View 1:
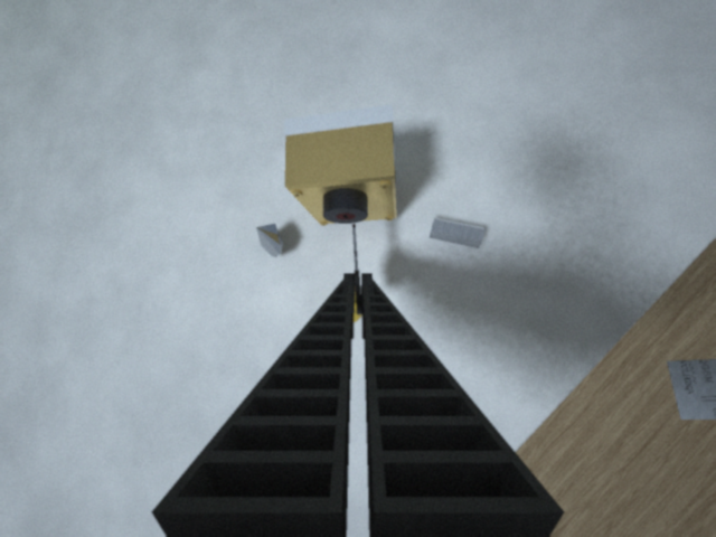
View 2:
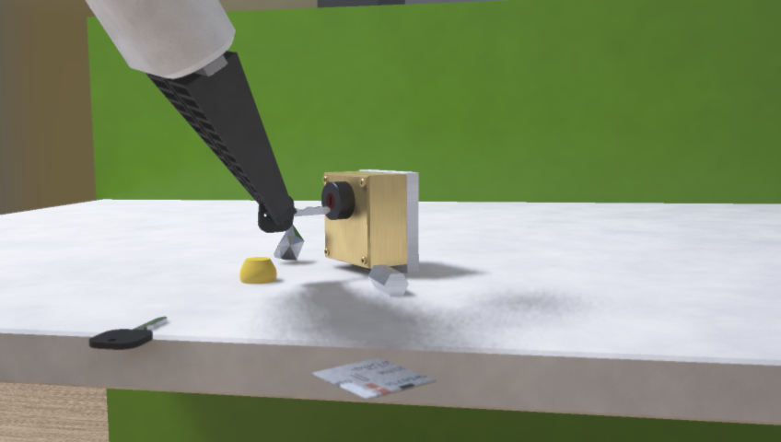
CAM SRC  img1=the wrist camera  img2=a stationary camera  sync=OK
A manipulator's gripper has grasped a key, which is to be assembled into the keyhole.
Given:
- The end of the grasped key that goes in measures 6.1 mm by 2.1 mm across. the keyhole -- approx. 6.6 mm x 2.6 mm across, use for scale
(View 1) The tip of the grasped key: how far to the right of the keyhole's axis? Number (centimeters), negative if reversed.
0.5
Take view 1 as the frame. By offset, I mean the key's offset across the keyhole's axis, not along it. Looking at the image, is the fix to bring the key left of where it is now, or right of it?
The fix is to bring it left.
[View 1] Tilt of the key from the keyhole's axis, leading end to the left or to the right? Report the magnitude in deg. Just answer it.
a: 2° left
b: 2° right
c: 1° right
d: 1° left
a
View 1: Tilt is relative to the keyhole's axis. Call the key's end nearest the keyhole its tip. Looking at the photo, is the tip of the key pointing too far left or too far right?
It's pointing too far left.
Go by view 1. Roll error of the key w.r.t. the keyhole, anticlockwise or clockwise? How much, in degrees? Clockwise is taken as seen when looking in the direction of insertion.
Can't tell exactly from this view: probably between 24° clockwise and 5° anticlockwise. A closer look or another angle would help.
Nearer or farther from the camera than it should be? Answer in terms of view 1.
farther
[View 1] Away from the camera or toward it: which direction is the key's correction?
Toward the camera.
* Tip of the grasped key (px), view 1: (353, 224)
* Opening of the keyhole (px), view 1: (345, 216)
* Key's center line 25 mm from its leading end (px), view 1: (356, 263)
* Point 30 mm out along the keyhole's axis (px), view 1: (346, 264)
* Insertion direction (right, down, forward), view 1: [-0.03, -0.99, 0.16]
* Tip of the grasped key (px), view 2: (329, 209)
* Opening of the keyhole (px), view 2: (330, 201)
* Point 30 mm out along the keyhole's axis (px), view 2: (293, 203)
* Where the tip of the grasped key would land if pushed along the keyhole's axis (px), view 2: (333, 209)
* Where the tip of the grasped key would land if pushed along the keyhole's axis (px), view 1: (353, 219)
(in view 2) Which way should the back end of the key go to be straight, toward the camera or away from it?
Away from the camera, by 2°.
